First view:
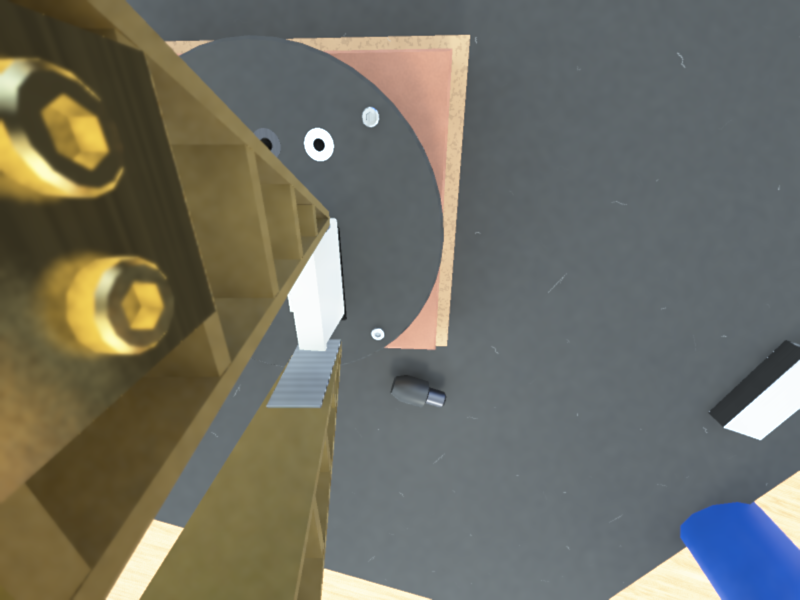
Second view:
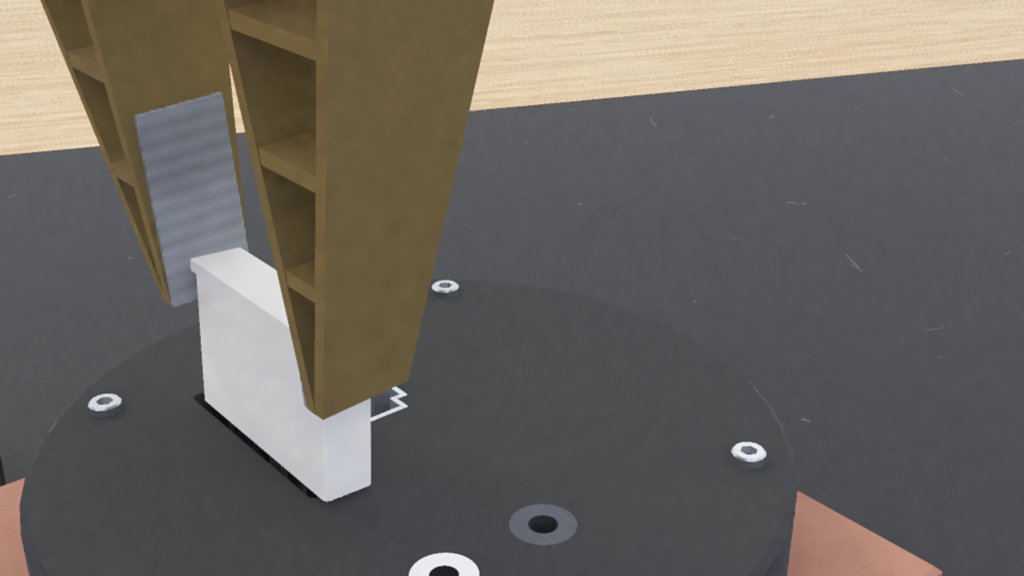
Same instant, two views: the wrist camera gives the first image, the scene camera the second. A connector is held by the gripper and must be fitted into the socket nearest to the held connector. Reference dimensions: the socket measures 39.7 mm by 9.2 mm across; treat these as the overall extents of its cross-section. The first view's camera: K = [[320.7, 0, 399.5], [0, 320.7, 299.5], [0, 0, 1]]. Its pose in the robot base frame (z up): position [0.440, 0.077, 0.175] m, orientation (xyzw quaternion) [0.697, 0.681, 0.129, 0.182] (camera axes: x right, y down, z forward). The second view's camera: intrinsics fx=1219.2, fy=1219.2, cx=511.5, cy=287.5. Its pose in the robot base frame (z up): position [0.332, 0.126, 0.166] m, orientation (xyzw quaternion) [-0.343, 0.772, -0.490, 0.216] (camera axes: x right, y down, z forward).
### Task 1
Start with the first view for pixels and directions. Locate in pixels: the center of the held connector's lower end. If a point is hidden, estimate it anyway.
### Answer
(330, 268)

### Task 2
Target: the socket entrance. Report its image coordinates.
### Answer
(331, 276)

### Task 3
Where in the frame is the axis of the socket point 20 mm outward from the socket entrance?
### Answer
(316, 297)

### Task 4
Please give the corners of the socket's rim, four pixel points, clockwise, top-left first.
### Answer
(314, 225), (339, 226), (347, 320), (325, 320)

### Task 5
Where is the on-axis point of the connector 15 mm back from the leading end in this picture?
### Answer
(316, 283)

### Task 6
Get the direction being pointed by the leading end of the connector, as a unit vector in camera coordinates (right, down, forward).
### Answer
[0.11, -0.42, 0.90]

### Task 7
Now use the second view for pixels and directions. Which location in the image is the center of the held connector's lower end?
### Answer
(283, 440)

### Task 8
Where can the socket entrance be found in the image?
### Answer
(272, 435)

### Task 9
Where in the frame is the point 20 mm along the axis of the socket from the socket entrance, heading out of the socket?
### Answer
(262, 326)

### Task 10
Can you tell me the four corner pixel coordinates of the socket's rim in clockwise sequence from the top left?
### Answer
(190, 396), (238, 379), (363, 477), (312, 500)

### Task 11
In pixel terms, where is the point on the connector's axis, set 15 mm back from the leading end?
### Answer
(280, 358)

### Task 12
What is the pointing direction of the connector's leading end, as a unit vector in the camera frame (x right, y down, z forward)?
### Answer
[-0.04, 0.91, 0.40]

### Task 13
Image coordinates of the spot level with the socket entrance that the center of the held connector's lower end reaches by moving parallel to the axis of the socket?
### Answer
(283, 442)

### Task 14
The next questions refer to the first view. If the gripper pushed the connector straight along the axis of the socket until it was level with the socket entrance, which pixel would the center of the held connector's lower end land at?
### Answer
(330, 268)

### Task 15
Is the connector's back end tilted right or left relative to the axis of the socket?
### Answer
left

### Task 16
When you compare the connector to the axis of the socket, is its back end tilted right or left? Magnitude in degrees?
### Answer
3° left

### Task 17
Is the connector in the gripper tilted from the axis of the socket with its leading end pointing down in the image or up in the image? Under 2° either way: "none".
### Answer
none

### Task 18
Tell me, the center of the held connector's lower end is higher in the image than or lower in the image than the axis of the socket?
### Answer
higher

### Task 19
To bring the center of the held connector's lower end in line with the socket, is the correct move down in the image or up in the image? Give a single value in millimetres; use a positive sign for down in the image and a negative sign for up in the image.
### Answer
+3.2
